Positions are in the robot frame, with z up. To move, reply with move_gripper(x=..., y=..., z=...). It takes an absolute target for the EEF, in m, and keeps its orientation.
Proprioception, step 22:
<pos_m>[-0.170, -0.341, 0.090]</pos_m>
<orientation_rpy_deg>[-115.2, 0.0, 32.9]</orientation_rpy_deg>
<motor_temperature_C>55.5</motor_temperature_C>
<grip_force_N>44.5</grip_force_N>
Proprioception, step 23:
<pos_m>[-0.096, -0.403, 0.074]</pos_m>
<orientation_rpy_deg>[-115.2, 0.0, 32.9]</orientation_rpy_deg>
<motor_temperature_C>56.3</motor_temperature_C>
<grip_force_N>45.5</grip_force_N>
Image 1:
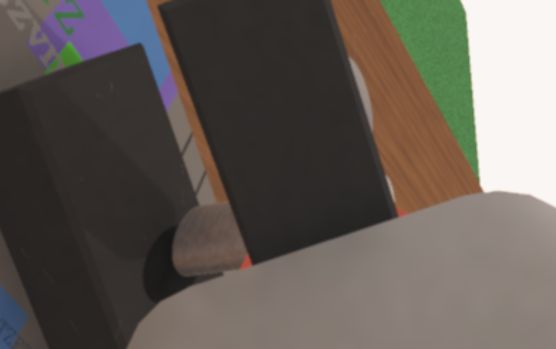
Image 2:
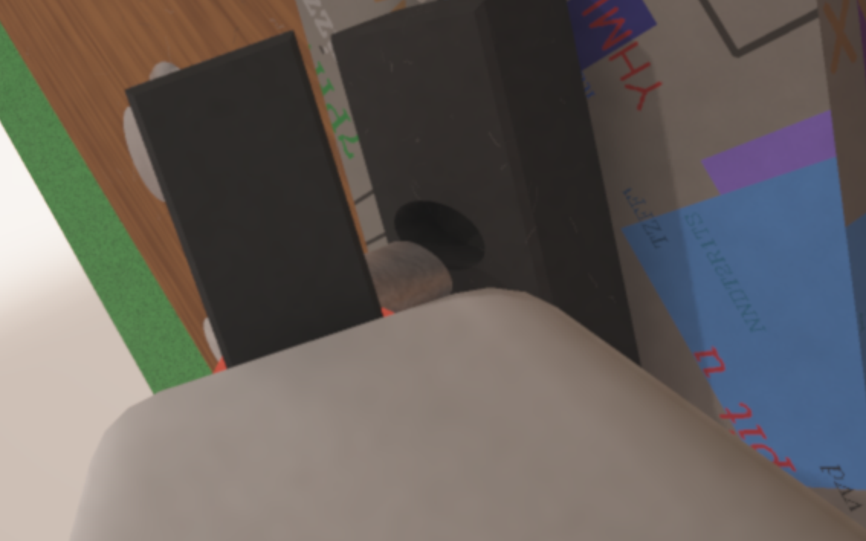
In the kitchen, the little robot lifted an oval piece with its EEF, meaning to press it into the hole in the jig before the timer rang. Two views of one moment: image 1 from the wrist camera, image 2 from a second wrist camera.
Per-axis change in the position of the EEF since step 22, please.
[0.074, -0.062, -0.016]
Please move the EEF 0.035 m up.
move_gripper(x=-0.096, y=-0.403, z=0.109)
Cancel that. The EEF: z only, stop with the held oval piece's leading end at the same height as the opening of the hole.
move_gripper(x=-0.096, y=-0.403, z=0.066)
